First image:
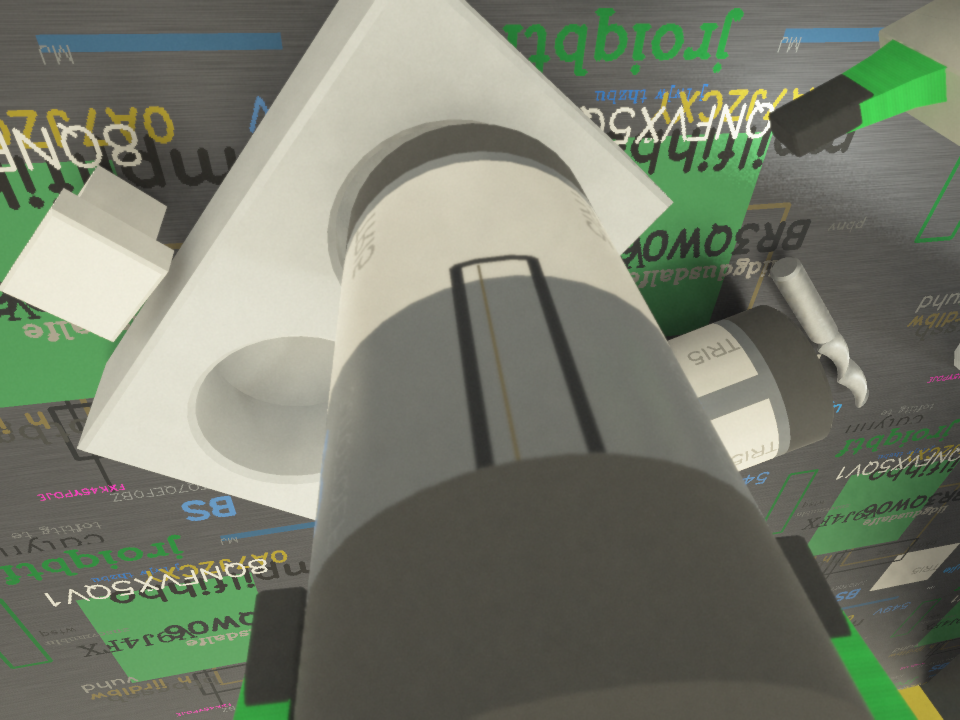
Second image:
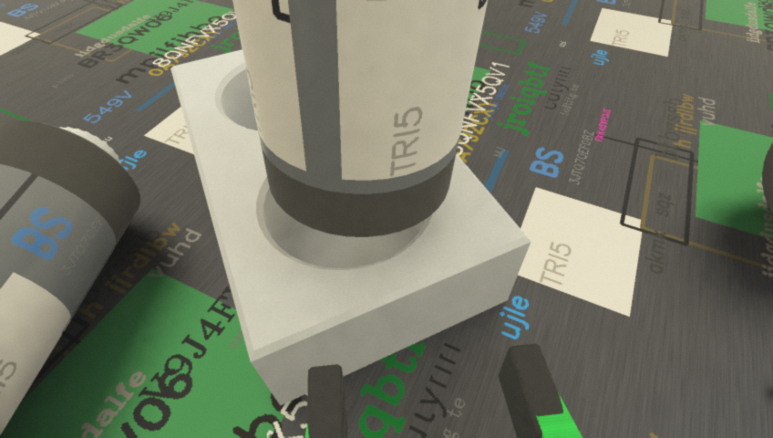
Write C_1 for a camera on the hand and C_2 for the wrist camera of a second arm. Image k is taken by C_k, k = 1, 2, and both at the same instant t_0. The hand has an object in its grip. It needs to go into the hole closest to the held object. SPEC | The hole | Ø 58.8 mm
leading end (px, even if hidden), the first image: (470, 241)
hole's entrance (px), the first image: (450, 240)
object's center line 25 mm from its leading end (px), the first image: (481, 299)
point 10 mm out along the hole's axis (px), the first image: (457, 259)
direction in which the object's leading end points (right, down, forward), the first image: [-0.11, -0.63, 0.77]
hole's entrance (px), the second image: (346, 194)
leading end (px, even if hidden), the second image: (360, 175)
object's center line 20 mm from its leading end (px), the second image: (360, 121)
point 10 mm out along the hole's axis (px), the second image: (343, 174)
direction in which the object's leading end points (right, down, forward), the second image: [-0.05, 0.70, 0.71]
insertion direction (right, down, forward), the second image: [0.02, 0.63, 0.77]
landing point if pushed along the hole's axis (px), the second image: (363, 205)
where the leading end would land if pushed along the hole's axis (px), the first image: (458, 212)
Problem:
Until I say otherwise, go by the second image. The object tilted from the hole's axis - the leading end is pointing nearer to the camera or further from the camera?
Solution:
nearer
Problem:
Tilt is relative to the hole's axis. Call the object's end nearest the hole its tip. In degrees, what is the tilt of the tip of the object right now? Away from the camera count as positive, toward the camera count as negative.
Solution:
-5°
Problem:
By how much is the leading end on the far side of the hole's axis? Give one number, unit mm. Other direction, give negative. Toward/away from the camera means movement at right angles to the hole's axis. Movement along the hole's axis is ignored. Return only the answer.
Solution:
-6.0
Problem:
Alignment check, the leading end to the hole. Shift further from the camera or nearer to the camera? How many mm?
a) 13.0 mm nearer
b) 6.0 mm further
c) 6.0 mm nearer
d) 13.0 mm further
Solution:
b
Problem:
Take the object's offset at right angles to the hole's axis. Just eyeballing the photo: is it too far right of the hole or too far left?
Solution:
It's too far right.
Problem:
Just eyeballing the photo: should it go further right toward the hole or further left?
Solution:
It should go further left.
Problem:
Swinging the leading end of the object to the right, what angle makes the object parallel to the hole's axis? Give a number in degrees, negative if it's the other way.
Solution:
4
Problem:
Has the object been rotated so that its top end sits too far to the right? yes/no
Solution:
yes
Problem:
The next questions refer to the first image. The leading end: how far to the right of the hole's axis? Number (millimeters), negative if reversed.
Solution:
4.5
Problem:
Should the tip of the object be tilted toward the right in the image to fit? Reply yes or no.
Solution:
no
